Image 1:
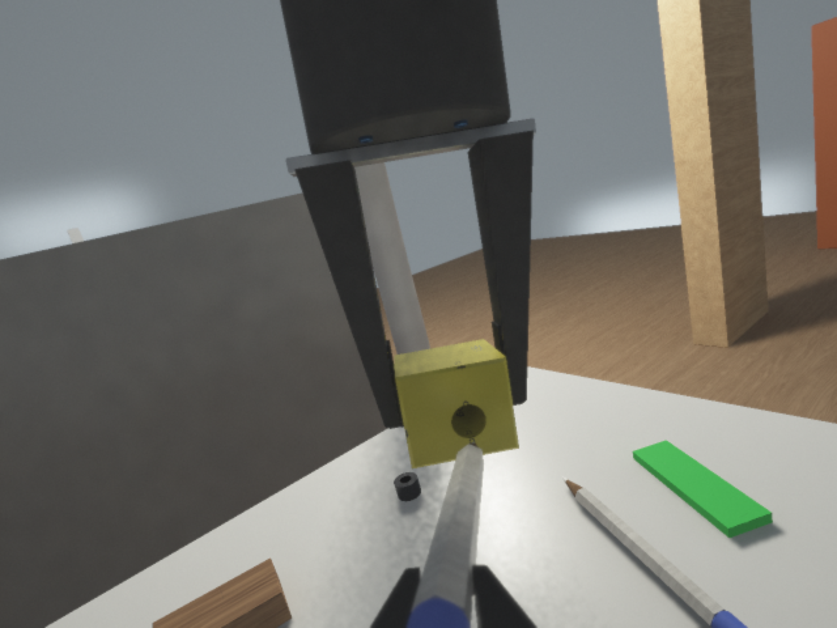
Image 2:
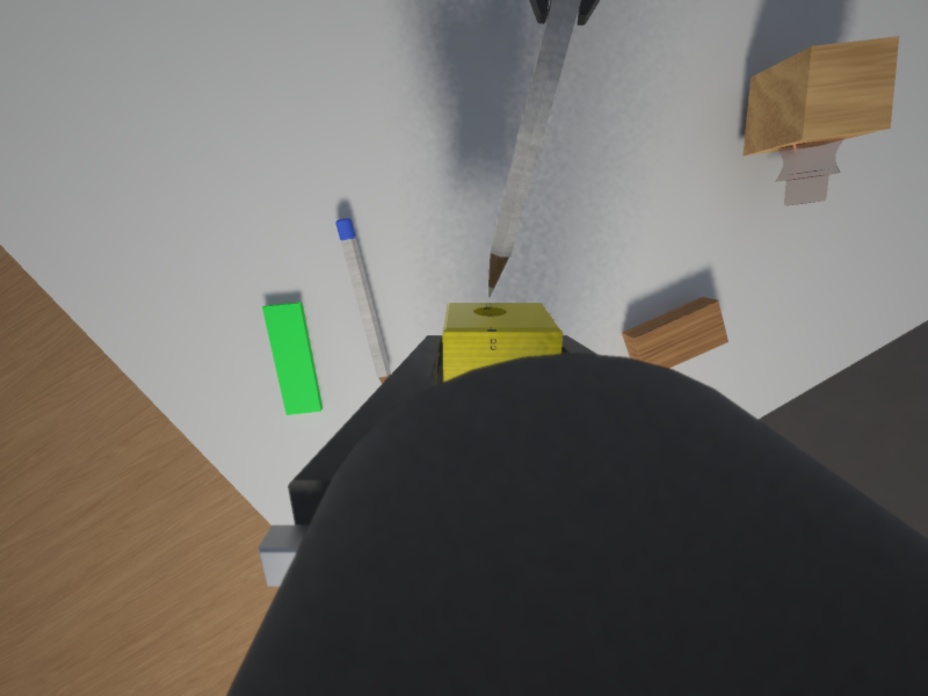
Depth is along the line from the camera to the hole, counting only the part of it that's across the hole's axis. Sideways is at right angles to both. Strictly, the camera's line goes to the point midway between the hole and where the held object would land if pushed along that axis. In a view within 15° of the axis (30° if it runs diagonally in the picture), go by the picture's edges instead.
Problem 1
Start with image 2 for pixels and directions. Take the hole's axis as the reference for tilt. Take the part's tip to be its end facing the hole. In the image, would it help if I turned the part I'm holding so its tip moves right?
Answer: Yes
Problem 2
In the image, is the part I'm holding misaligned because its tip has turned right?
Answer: No
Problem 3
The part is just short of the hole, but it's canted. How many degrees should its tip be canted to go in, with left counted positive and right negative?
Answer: -12.2°
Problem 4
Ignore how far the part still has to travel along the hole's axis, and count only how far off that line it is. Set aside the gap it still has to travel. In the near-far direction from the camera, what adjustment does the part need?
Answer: Move it nearer the camera.
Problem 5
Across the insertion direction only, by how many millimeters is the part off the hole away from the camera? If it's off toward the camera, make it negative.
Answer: +7.3 mm
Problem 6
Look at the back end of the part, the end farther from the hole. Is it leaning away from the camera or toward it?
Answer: Toward it
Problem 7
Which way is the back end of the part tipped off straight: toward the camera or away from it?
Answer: The back end is tipped toward the camera.
